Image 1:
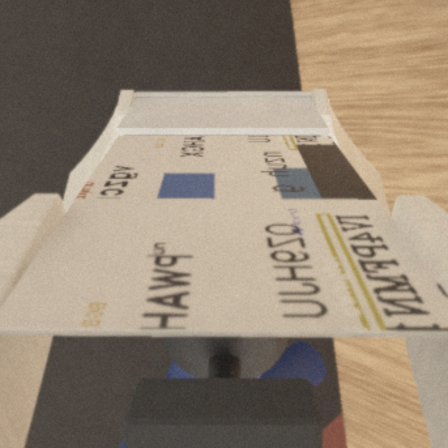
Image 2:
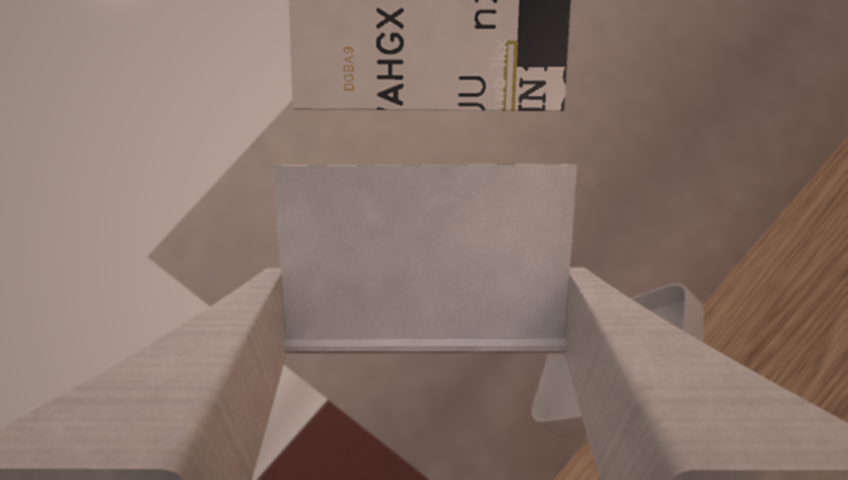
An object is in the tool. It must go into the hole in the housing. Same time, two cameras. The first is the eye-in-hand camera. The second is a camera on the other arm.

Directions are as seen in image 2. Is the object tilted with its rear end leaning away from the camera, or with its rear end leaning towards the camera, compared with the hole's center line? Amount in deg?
Away, 3 degrees

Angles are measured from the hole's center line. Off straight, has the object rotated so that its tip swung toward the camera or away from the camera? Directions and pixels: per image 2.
Toward the camera

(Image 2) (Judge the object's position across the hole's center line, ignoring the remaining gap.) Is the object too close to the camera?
No.

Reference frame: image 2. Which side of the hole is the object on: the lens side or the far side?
the far side

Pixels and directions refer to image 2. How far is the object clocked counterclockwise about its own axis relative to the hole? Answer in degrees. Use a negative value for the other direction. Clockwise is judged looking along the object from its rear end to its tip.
-1

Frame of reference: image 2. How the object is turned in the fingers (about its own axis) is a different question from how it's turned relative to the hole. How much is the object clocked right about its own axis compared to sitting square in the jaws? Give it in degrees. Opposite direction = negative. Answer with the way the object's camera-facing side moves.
0

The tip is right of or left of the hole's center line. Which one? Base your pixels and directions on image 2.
Right

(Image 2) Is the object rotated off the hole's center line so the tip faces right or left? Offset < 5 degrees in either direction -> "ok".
ok

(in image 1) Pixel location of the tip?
x=224, y=137

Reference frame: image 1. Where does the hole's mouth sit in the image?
x=221, y=137

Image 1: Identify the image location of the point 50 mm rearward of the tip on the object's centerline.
x=226, y=211

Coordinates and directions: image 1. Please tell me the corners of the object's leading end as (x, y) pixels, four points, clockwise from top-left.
x=124, y=135, x=324, y=136, x=324, y=139, x=124, y=138

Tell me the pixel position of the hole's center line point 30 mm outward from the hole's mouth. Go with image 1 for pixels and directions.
x=220, y=177

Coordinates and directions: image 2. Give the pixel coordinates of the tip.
x=427, y=110

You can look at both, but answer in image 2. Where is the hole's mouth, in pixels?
x=424, y=165

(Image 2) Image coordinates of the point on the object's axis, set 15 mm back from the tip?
x=428, y=30

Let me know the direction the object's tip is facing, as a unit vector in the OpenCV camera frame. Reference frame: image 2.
[-0.01, 0.99, 0.16]

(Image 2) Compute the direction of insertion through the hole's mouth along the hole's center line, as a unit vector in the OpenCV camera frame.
[0.01, 0.98, 0.21]

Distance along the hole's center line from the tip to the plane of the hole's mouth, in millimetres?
11 mm

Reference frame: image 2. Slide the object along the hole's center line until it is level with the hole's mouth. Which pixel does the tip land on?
x=427, y=164

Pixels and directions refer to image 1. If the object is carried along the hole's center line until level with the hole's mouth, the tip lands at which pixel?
x=224, y=125

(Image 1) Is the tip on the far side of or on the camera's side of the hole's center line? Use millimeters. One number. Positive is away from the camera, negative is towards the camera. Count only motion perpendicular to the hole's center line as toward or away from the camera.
-3

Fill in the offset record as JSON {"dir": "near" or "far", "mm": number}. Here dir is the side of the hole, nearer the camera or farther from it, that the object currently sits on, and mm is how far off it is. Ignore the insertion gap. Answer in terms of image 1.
{"dir": "near", "mm": 3}
